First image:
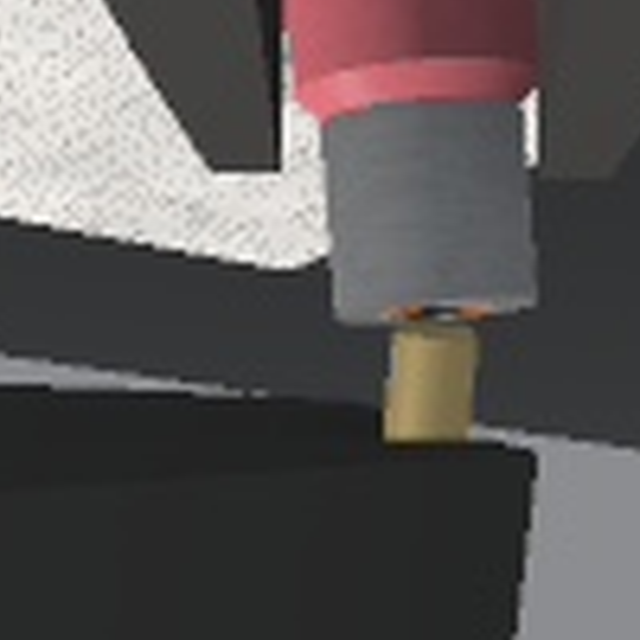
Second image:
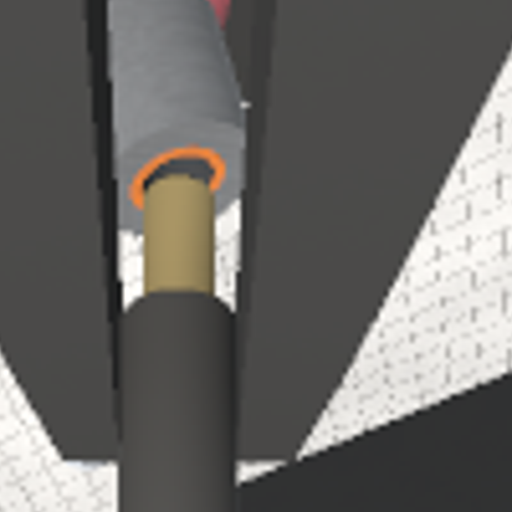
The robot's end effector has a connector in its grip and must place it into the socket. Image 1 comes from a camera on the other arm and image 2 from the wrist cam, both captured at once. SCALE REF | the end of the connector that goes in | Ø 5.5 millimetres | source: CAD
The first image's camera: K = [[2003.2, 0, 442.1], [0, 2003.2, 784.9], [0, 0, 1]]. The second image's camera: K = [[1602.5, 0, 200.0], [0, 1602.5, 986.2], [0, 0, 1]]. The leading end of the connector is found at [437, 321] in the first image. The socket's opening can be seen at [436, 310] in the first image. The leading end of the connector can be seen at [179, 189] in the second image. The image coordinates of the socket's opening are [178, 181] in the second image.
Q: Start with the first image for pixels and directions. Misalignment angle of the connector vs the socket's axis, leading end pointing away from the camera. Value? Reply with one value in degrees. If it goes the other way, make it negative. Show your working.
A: If it were straight, the connector would be seen about 85° from end-on
It's seen about 96° from end-on
Its back end leans 96 - 85 = 11° away from the camera, so its leading end points toward the camera
Final answer: -11
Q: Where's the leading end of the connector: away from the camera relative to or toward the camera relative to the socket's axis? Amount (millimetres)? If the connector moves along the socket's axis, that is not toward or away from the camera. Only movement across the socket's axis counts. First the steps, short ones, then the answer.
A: The first image: leading end at [437, 321], socket at [436, 310]
The second image: leading end at [179, 189], socket at [178, 181]
Let g be the gap along the axis, d the offset away from the first image's camera, and s the offset to the right in the first image
s ≈ 0.0 mm
In the first image it looks 0.7 mm out along the axis: 1.0 g + 0.09 d = 0.7
In the second image it looks -0.1 mm across the axis (right is positive): -0.83 d + 0.56 s = -0.1
Solving: g = 0.7 mm, d = 0.1 mm
Final answer: Away, 0.1 mm
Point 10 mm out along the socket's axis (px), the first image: [449, 467]
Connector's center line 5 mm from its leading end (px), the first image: [429, 399]
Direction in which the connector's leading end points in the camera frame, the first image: [0.11, -0.94, -0.33]
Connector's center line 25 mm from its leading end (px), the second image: [177, 495]
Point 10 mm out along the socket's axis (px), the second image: [212, 297]
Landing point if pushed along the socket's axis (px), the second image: [177, 182]
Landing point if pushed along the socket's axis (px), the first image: [436, 310]
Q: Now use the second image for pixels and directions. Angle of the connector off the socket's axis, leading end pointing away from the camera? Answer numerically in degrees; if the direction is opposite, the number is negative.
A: +3
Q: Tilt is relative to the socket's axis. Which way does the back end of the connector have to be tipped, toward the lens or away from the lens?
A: Away from the lens
